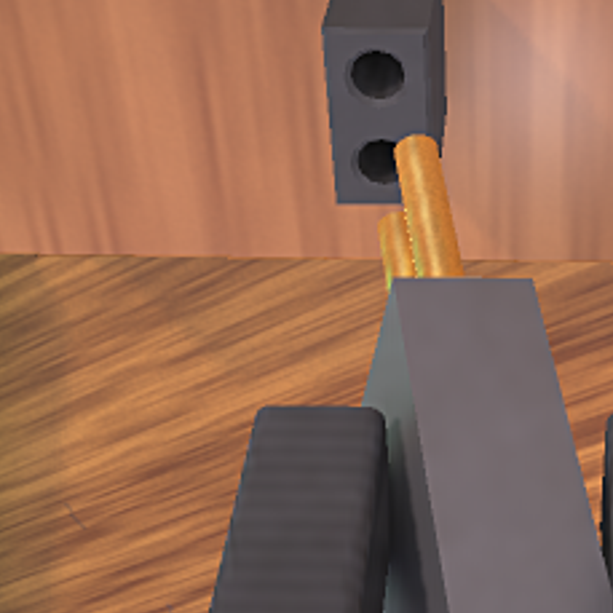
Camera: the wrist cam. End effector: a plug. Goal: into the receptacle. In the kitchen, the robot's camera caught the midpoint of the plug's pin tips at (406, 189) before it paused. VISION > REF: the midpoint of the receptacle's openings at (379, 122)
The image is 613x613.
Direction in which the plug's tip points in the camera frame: [-0.19, -0.75, 0.63]
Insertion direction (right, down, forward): [0.01, -0.58, 0.82]
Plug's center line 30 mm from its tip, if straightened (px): (361, 474)
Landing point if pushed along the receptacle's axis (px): (417, 120)

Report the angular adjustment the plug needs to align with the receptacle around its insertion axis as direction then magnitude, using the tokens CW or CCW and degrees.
CCW 12

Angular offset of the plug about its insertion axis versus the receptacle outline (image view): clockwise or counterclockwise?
clockwise

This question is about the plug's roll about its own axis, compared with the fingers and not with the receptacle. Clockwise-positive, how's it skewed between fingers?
+13°

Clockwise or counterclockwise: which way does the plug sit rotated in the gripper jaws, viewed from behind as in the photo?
Clockwise

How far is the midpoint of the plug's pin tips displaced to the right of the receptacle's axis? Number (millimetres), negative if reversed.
2.9

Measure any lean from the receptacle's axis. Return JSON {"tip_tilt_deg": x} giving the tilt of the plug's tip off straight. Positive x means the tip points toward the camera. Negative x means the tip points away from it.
{"tip_tilt_deg": 12}

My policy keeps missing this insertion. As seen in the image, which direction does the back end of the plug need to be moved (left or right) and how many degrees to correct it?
Left, 14 degrees

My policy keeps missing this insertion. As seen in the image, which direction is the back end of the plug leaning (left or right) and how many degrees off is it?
Right, 14 degrees

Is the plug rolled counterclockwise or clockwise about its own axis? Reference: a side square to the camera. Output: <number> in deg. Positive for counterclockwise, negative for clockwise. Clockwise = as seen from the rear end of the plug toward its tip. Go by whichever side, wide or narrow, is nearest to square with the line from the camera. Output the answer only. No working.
-17

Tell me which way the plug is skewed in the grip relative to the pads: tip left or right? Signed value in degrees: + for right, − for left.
-12

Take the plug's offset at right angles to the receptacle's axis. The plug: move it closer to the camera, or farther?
Farther
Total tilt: 19 degrees
